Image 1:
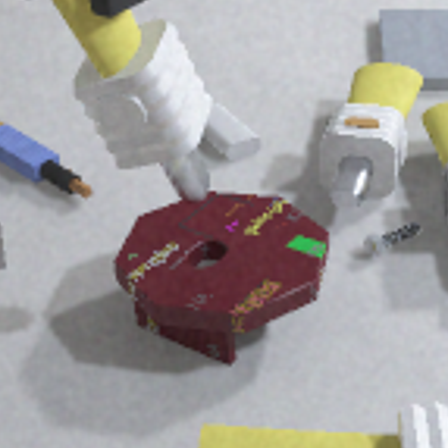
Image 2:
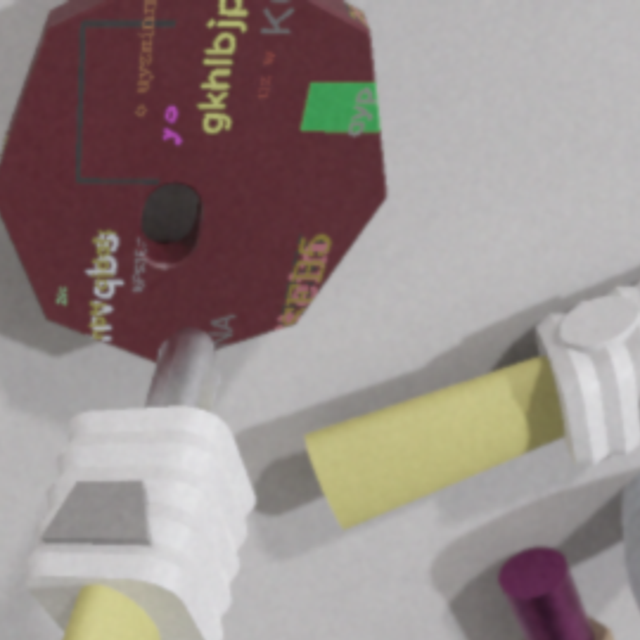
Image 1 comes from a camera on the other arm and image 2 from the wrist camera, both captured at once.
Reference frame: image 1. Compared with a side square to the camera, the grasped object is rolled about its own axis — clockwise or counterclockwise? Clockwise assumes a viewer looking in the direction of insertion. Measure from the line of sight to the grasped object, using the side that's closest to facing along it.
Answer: clockwise

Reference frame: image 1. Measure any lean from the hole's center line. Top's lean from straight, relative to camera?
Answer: 5° toward the camera.

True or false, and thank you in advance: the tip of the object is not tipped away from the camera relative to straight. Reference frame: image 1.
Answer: False

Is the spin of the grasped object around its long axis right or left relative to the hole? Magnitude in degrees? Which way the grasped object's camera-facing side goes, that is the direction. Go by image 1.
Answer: right, 22 degrees

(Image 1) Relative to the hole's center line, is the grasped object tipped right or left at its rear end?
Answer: left

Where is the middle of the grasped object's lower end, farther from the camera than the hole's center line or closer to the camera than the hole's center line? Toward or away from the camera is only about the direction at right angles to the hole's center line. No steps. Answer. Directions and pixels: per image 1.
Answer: closer

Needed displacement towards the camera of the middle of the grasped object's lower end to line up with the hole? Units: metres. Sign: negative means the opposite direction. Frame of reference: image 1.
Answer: -0.0062
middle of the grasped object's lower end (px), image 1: (198, 191)
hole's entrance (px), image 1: (206, 253)
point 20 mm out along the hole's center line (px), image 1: (201, 192)
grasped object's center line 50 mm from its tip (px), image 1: (111, 35)
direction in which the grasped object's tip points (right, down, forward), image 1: [0.36, 0.81, 0.47]
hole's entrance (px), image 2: (170, 226)
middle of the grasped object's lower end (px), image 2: (194, 349)
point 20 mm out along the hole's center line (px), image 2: (175, 299)
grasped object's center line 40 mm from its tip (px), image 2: (129, 587)
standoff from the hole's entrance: 0.0240 m
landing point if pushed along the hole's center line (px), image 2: (186, 259)
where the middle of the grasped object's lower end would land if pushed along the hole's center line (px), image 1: (204, 266)

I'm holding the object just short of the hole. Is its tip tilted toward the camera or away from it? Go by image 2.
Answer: Toward the camera.
